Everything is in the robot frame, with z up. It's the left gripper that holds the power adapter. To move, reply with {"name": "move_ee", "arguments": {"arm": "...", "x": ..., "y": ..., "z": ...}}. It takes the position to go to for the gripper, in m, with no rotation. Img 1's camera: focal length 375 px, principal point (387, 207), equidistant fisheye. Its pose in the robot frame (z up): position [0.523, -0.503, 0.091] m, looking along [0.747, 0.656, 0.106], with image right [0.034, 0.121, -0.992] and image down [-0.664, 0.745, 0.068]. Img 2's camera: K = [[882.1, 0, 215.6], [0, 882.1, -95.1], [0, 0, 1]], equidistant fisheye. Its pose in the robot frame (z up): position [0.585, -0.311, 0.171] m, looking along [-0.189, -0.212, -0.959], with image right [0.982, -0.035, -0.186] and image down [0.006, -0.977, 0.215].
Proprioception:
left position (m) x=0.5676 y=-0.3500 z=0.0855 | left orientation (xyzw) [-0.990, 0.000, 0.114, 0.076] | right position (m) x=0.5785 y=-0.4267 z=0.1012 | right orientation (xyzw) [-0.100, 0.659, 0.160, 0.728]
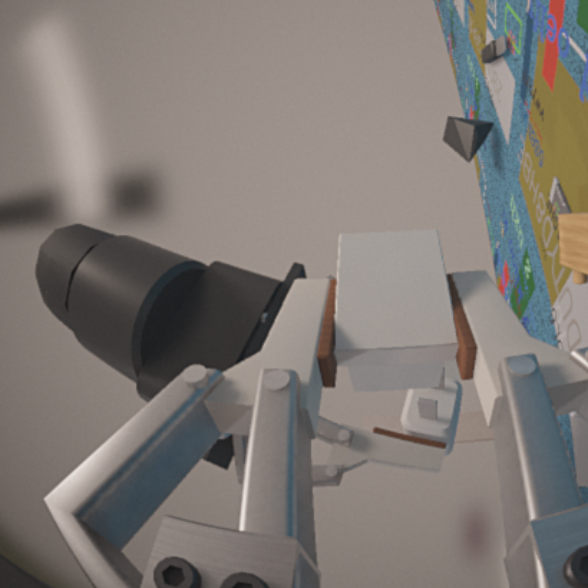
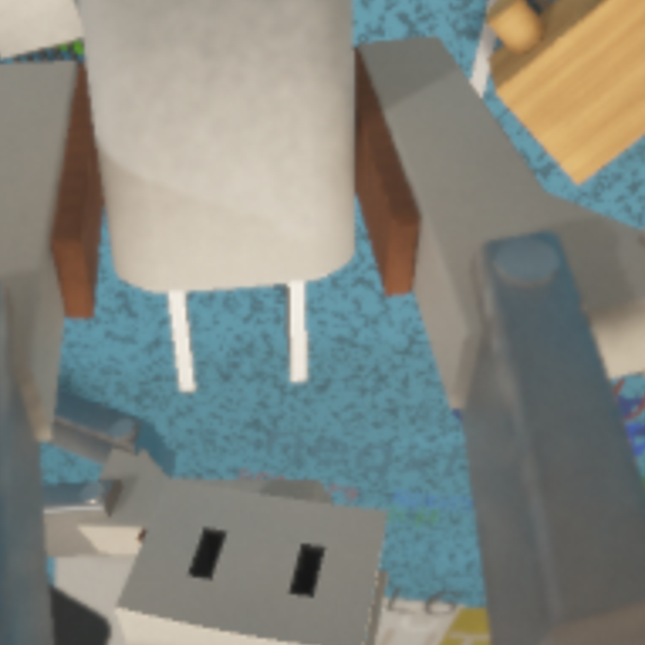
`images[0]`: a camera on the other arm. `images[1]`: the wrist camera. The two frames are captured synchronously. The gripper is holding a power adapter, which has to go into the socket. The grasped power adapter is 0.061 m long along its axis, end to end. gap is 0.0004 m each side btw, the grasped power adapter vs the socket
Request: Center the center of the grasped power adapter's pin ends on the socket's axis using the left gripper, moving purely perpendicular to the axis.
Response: {"name": "move_ee", "arguments": {"arm": "left", "x": 0.5707, "y": -0.3512, "z": 0.0979}}
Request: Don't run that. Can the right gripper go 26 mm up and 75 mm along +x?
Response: {"name": "move_ee", "arguments": {"arm": "right", "x": 0.6535, "y": -0.4267, "z": 0.1272}}
